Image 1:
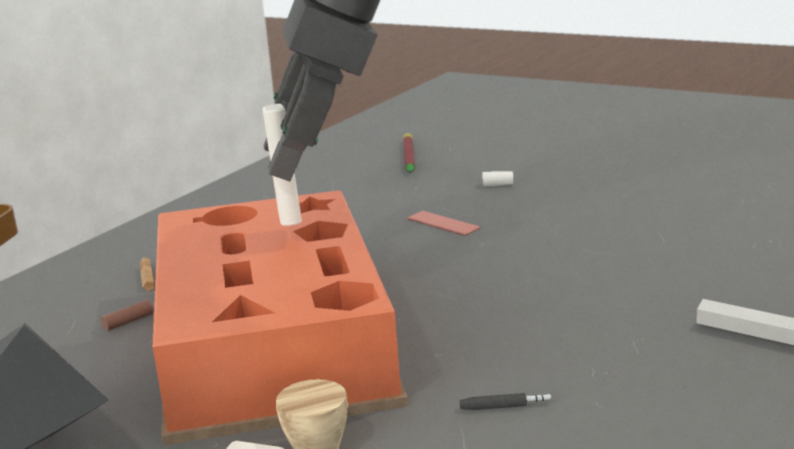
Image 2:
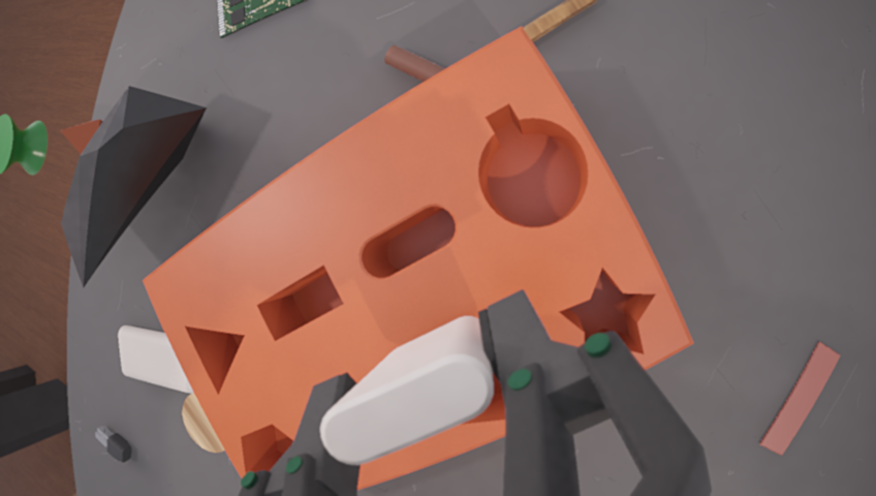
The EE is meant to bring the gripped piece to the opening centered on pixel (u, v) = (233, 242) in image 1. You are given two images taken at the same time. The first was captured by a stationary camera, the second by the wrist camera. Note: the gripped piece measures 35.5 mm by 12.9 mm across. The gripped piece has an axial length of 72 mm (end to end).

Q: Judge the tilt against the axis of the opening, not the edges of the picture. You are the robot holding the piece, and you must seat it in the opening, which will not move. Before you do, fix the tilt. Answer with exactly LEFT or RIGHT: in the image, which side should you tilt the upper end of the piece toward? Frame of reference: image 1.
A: RIGHT
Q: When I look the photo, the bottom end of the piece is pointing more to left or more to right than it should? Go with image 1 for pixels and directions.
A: right
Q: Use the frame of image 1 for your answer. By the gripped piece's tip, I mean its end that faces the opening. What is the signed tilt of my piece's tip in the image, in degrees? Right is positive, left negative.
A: 2°
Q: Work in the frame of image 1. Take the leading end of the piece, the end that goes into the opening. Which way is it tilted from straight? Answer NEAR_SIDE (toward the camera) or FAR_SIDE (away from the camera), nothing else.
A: NEAR_SIDE
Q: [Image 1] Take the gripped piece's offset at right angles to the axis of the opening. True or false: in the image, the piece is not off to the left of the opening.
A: True
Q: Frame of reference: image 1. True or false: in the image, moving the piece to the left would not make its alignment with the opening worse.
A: True
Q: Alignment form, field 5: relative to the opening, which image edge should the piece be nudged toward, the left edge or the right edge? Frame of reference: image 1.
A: Left edge
